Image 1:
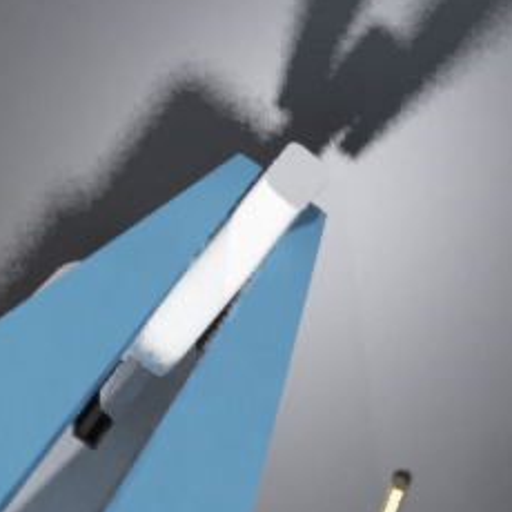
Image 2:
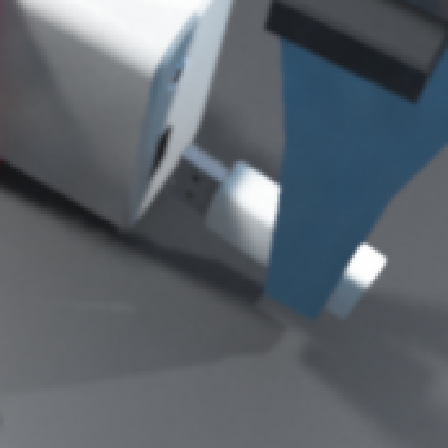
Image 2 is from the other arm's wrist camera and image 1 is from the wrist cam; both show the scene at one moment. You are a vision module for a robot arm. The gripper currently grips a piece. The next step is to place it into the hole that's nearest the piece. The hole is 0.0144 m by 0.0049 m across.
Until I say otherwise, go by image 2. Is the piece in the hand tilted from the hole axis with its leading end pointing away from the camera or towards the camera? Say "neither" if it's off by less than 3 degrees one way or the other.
neither
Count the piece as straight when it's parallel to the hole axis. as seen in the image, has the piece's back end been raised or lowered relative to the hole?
it's been lowered.
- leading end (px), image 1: (126, 378)
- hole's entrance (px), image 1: (107, 397)
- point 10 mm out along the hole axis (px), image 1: (146, 344)
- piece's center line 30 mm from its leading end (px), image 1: (256, 223)
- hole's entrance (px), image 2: (160, 151)
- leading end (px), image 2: (180, 164)
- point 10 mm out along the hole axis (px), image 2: (208, 178)
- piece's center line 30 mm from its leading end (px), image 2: (318, 259)
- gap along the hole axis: 4.4 mm
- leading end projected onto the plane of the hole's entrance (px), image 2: (159, 153)
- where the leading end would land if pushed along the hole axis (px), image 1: (109, 402)
